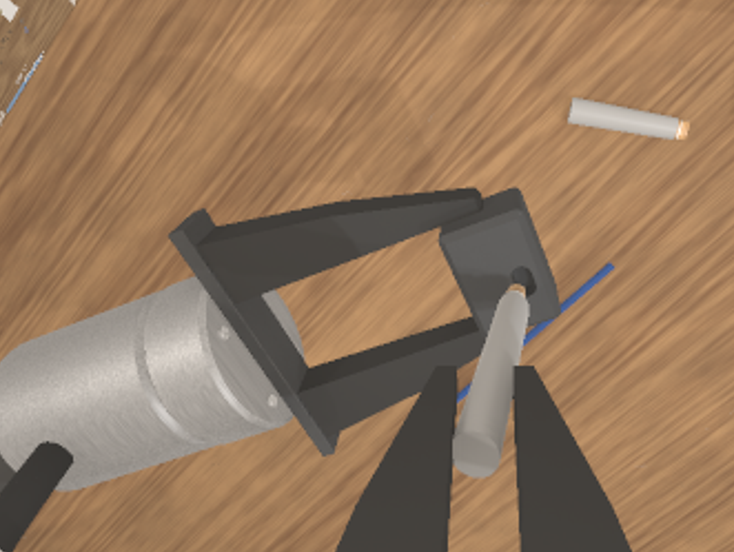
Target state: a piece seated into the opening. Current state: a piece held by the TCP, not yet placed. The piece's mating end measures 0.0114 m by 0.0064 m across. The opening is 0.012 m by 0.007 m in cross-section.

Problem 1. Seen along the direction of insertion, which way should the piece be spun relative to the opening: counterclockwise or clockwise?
It should be spun counterclockwise.
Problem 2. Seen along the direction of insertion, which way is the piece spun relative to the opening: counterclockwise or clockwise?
It's spun clockwise.
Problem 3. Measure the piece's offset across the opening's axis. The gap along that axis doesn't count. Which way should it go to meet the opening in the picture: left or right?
Right
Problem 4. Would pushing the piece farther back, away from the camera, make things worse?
Yes
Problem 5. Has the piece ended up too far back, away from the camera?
Yes
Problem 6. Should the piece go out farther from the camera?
No
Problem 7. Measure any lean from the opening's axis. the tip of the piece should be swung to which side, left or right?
left
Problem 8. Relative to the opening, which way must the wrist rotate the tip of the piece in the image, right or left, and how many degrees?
Left, 10.3 degrees
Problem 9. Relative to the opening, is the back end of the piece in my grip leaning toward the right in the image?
No
